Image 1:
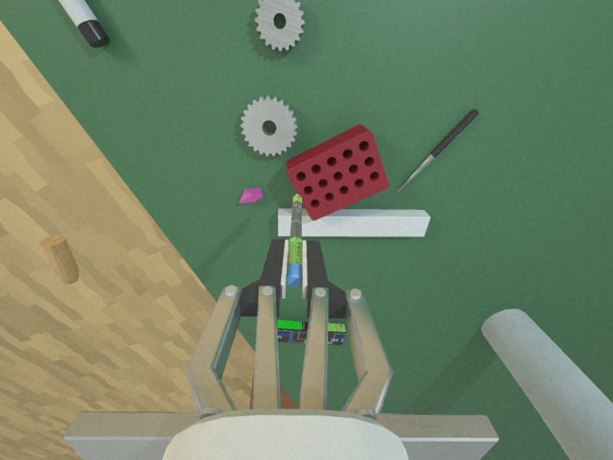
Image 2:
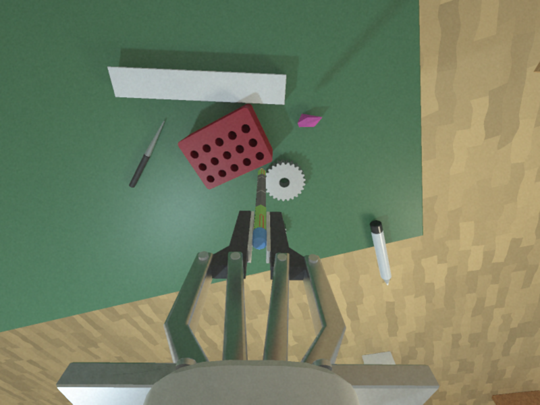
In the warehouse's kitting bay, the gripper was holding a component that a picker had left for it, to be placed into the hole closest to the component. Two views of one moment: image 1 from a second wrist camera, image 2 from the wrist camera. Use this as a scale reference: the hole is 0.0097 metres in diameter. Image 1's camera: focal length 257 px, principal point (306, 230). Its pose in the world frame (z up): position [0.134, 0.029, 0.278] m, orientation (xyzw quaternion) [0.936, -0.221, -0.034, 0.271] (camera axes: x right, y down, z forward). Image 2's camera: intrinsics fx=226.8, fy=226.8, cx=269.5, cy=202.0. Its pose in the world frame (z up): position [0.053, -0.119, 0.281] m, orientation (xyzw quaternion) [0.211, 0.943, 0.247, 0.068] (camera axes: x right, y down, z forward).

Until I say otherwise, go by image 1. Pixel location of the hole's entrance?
(301, 176)
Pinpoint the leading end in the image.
(297, 194)
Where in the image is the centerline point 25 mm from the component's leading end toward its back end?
(296, 206)
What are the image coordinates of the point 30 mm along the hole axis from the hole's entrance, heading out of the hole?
(302, 188)
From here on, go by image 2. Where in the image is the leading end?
(262, 168)
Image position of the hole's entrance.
(259, 156)
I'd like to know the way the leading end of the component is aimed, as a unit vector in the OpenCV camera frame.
[-0.02, -0.51, 0.86]
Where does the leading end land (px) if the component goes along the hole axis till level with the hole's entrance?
(264, 155)
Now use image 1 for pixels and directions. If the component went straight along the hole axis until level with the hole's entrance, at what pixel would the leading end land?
(296, 177)
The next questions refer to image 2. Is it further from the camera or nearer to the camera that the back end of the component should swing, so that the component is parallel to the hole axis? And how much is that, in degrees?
0.5 degrees nearer
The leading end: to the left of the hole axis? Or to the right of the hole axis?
Right
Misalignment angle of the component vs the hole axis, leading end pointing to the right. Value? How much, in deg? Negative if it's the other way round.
-2.4
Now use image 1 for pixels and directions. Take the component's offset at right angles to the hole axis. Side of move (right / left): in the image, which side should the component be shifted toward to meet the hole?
Right
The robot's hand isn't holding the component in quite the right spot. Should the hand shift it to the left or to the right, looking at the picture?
It should shift it to the right.
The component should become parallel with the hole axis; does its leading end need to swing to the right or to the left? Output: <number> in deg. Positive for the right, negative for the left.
-2.2
